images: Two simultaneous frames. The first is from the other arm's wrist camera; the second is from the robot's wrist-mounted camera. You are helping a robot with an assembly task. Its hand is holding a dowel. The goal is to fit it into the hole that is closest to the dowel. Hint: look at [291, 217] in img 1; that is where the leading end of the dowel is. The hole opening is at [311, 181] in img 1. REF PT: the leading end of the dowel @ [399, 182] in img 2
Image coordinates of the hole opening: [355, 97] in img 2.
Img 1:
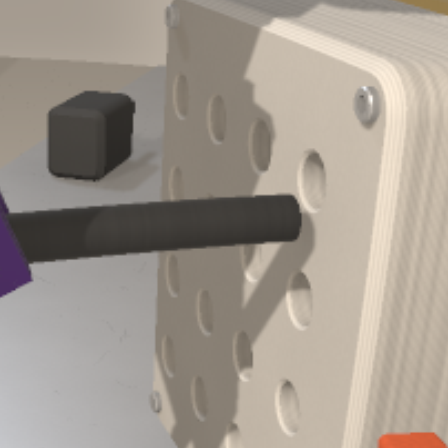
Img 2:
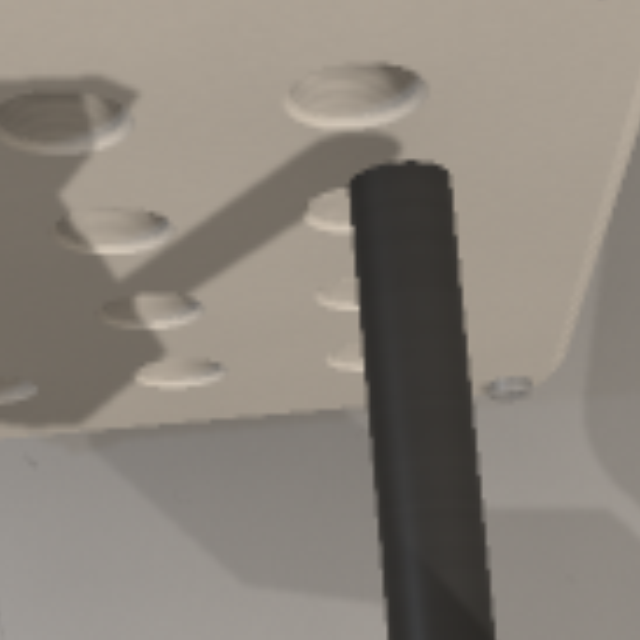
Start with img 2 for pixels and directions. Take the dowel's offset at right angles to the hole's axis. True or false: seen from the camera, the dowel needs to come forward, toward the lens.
True
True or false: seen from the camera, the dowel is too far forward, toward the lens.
False
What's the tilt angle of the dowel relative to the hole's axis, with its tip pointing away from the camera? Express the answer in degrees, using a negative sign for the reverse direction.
0
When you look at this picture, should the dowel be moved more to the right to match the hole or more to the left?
left
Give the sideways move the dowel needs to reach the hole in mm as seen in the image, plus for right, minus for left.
-2.2 mm
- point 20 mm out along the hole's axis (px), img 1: [170, 188]
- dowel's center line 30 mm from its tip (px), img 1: [69, 234]
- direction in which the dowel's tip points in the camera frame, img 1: [0.95, -0.14, 0.30]
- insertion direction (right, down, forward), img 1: [0.95, -0.14, 0.30]
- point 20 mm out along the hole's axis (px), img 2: [384, 427]
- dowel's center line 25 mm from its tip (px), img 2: [436, 585]
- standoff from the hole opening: 3.7 mm
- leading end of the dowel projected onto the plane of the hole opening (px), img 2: [394, 124]
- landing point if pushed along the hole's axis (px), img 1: [316, 216]
